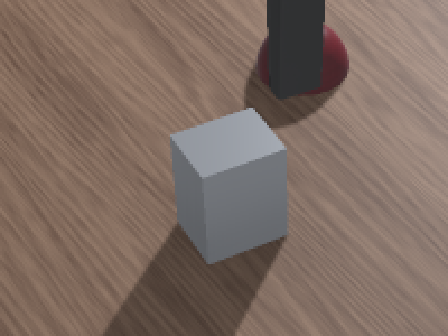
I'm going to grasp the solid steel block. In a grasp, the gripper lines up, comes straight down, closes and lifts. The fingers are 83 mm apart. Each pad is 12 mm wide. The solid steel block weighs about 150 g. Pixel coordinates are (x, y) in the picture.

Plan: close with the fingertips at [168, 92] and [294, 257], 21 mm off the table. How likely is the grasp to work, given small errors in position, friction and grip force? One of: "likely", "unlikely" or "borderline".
likely
